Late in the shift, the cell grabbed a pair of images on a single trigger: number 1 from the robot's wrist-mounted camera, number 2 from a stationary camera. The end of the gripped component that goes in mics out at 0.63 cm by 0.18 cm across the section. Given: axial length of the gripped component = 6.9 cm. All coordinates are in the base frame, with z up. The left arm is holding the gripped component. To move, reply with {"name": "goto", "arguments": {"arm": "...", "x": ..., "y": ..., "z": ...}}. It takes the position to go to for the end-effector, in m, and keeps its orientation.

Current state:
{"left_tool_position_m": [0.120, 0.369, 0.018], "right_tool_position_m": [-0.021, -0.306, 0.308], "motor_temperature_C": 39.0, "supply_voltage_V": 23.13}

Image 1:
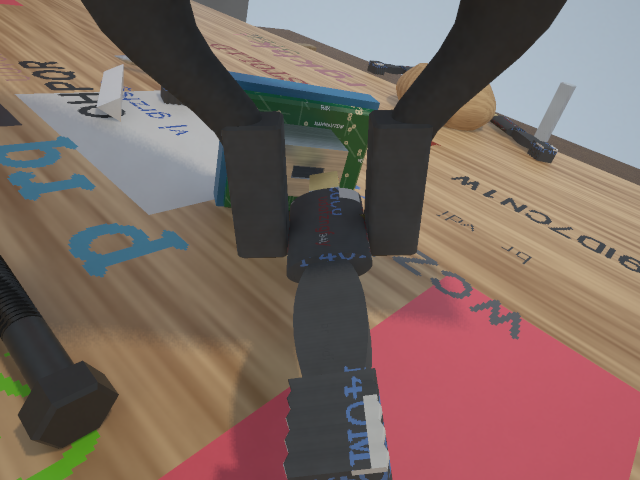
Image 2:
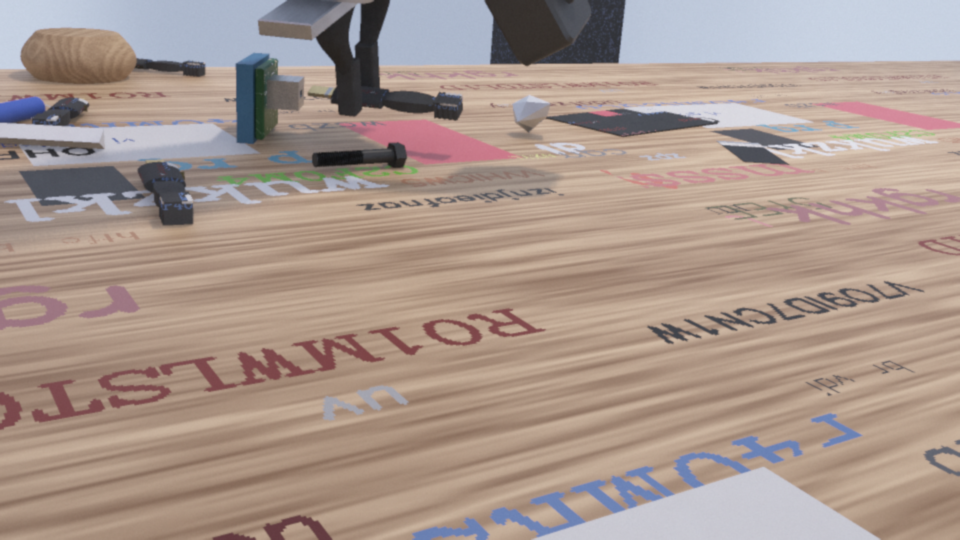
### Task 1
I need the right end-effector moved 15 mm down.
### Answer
{"name": "goto", "arguments": {"arm": "right", "x": -0.021, "y": -0.306, "z": 0.293}}
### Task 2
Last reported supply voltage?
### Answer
23.13 V
